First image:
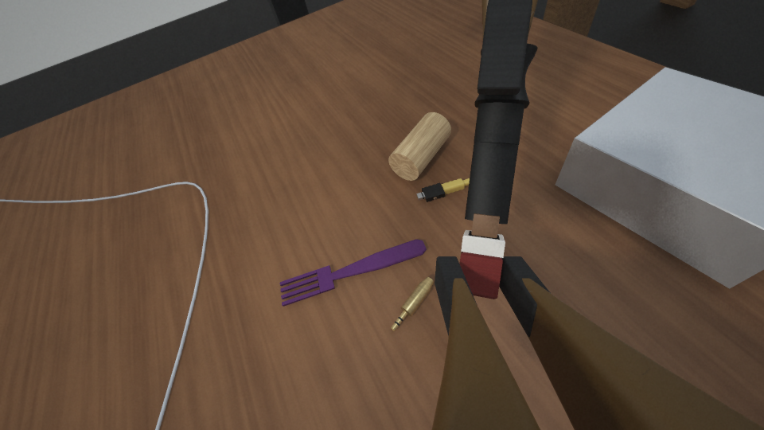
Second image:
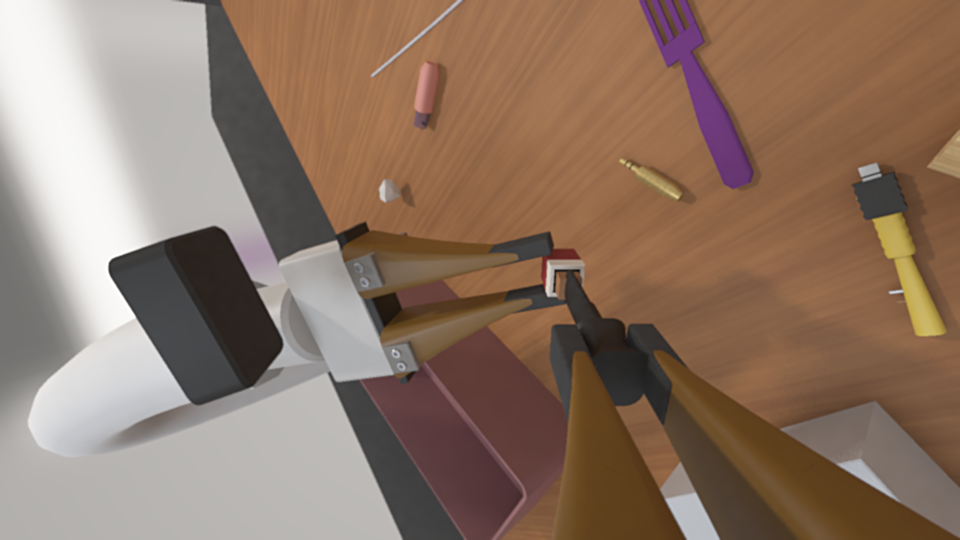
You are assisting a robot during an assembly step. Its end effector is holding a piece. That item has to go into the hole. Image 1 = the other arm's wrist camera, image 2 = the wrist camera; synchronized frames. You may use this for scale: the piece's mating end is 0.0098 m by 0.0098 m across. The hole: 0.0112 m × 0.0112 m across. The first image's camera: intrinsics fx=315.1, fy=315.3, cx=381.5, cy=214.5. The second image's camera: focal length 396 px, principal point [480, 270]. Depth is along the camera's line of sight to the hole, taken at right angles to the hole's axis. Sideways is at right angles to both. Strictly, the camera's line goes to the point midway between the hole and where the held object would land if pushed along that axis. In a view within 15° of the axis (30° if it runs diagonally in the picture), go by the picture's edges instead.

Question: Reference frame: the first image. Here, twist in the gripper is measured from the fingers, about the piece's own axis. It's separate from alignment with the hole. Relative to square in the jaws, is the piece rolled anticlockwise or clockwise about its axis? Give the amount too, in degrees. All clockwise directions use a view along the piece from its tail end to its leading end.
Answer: 0°
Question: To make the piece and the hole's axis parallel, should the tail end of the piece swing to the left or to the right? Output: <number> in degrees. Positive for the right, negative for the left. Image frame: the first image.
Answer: 0
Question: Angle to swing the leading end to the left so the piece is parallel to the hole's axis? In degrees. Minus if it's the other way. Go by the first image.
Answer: 0
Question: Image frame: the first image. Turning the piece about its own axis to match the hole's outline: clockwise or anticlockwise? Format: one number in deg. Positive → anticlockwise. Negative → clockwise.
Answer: 0
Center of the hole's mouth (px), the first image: [483, 235]
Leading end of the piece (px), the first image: [483, 234]
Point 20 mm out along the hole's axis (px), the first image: [490, 186]
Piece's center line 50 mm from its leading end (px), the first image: [500, 109]
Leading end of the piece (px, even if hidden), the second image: [566, 281]
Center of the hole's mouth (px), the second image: [566, 281]
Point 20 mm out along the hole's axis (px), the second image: [576, 300]
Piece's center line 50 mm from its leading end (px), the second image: [596, 340]
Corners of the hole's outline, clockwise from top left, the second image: [555, 270], [579, 269], [577, 292], [553, 292]
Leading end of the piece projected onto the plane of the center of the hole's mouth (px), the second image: [566, 281]
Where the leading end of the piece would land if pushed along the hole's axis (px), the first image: [483, 235]
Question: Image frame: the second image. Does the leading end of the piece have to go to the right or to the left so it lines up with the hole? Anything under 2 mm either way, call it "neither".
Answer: neither
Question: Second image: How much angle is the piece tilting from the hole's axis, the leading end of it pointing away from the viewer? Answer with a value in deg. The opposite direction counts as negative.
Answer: 0
